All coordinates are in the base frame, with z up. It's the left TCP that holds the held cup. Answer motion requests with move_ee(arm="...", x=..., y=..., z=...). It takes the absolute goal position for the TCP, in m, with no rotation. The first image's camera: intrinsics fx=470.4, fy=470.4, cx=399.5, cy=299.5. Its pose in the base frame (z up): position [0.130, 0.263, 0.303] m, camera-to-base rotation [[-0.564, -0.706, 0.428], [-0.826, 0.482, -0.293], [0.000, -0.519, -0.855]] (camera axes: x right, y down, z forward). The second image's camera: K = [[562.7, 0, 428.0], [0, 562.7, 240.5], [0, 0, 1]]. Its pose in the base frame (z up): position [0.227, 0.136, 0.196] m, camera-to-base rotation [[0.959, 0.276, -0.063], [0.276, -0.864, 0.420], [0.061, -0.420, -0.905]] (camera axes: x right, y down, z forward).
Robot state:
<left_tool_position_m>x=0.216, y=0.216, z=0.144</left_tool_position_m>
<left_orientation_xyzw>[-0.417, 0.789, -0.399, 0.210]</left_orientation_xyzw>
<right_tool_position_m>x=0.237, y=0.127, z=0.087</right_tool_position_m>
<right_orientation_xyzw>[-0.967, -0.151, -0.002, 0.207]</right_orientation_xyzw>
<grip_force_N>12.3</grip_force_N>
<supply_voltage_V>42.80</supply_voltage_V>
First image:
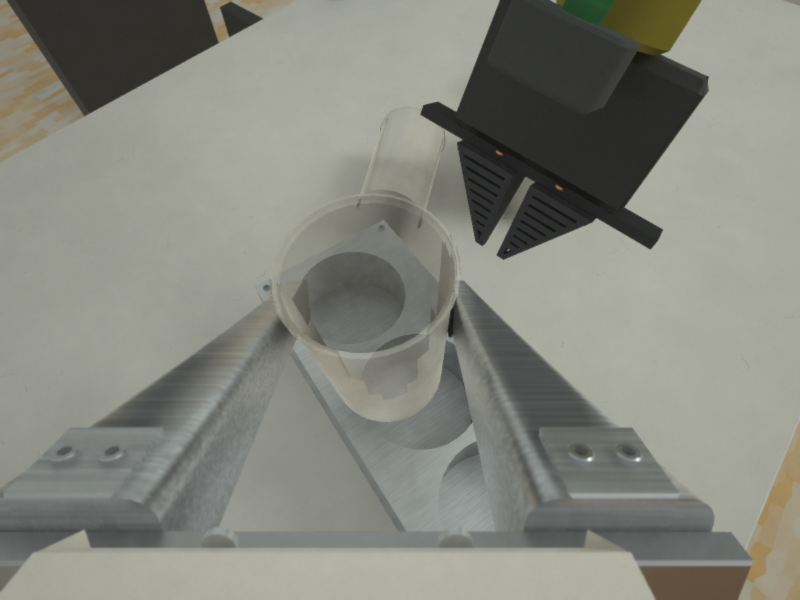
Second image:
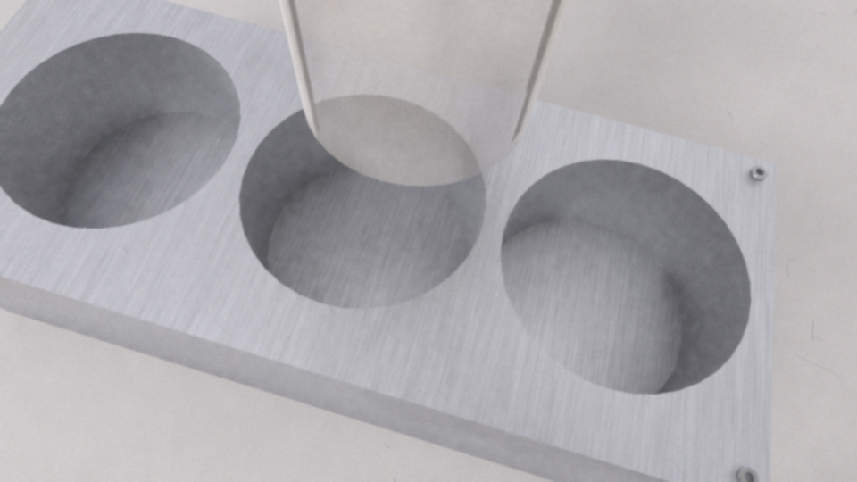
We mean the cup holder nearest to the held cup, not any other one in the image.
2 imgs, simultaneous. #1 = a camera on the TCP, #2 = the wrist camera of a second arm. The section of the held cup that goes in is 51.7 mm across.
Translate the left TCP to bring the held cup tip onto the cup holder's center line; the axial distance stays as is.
move_ee(arm="left", x=0.207, y=0.202, z=0.144)
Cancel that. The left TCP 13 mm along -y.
move_ee(arm="left", x=0.216, y=0.203, z=0.144)
